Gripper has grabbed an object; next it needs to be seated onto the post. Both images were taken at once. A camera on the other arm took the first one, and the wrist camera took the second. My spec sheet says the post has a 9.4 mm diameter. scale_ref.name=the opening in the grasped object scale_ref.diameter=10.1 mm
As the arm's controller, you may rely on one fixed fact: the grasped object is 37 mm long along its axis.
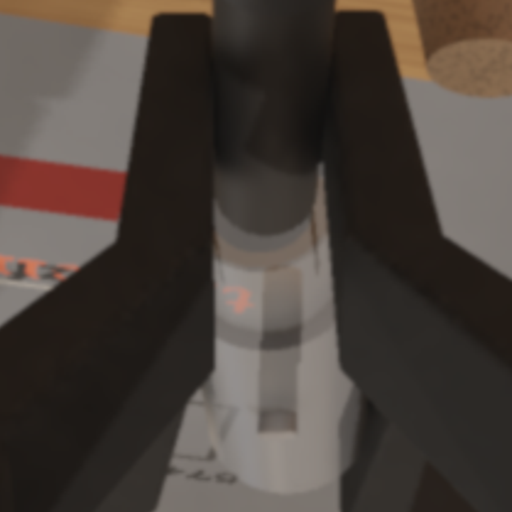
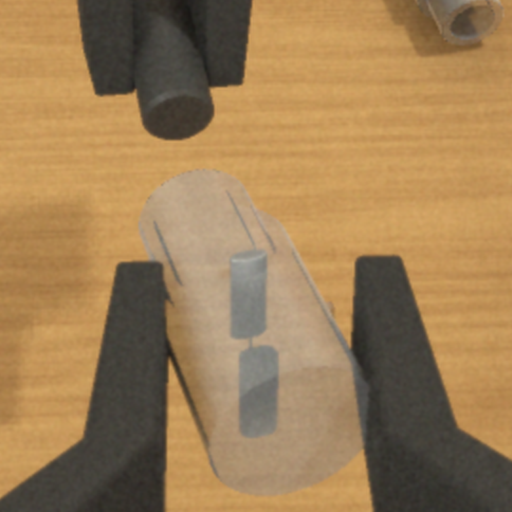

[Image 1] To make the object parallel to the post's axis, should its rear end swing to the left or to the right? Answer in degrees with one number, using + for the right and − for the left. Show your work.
Leading end at [262, 210]
30 mm back along its center line: [284, 384]
If it were straight, that would be at [257, 329]
The difference has a component of 29.6 px to the right
At about 9.08 px/mm, that's 29.6 / 9.08 = 3.3 mm
Its rear end leans asin(3.3 / 30) = 6° that way, so its leading end points to the left
Answer: -6

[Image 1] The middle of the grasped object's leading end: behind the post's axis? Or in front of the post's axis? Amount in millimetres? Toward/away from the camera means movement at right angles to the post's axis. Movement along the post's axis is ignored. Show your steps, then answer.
Image 1: leading end at [262, 210], post at [265, 190]
Image 2: leading end at [194, 215], post at [179, 118]
Let g be the gap along the axis, d the offset away from image 1's camera, and s the offset to the right in image 1
s ≈ -0.2 mm
In image 1 it looks 1.9 mm out along the axis: 0.44 g - 0.9 d = 1.9
In image 2 it looks 11.9 mm out along the axis: 0.74 g + 0.67 d + 0.1 s = 11.9
Solving: g = 12.5 mm, d = 4.0 mm
Answer: behind, 4.0 mm

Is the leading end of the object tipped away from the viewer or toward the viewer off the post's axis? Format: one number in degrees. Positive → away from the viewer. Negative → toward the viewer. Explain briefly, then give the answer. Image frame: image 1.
Leading end at [262, 210]
30 mm back along its center line: [284, 384]
If it were straight, that would be at [257, 329]
The difference has a component of 57.4 px toward the viewer
At about 8.82 px/mm, that's 57.4 / 8.82 = 6.5 mm
Its rear end leans asin(6.5 / 30) = 13° that way, so its leading end points away from the viewer
Answer: 13
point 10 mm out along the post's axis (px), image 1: [263, 238]
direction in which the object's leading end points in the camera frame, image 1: [-0.08, -0.76, -0.64]
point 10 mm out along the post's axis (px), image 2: [192, 178]
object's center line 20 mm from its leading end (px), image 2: [244, 323]
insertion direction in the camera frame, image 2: [-0.19, -0.74, 0.65]
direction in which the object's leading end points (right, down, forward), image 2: [-0.30, -0.55, 0.78]
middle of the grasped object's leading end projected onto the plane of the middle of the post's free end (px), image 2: [177, 140]
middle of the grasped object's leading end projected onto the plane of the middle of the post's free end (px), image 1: [264, 150]
